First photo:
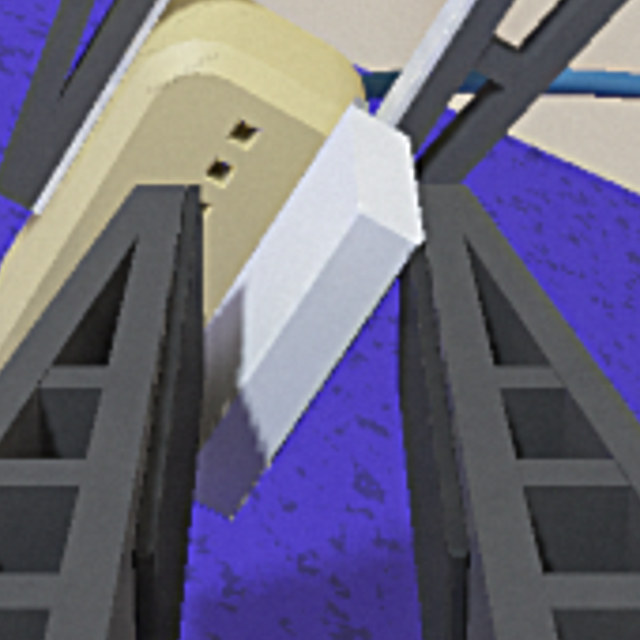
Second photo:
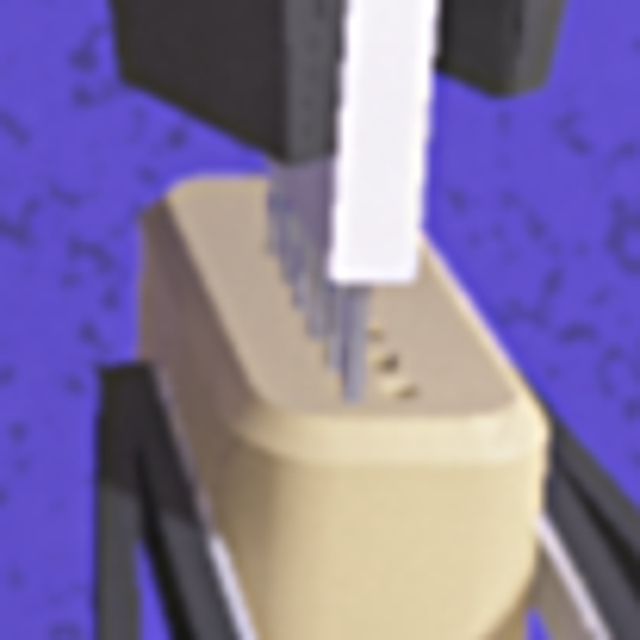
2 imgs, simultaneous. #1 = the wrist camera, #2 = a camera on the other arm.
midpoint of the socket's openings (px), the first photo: (183, 228)
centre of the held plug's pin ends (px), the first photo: (294, 202)
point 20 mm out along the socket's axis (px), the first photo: (166, 350)
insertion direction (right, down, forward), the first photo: [0.00, -0.34, 0.94]
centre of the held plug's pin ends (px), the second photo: (311, 322)
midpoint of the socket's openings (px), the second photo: (358, 318)
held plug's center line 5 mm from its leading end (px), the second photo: (316, 246)
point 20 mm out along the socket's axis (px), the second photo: (378, 24)
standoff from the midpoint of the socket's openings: 3.7 mm
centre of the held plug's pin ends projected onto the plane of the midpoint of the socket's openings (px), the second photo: (307, 378)
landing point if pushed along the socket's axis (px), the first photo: (294, 183)
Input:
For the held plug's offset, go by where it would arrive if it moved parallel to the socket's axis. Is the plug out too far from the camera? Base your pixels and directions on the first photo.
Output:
No
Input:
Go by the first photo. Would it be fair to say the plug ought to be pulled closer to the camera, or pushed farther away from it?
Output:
pushed
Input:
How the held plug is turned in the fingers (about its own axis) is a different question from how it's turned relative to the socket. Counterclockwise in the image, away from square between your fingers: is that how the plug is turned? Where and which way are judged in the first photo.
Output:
No
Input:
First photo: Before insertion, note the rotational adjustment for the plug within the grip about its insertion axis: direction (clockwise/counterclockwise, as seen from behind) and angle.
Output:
Counterclockwise, 31°
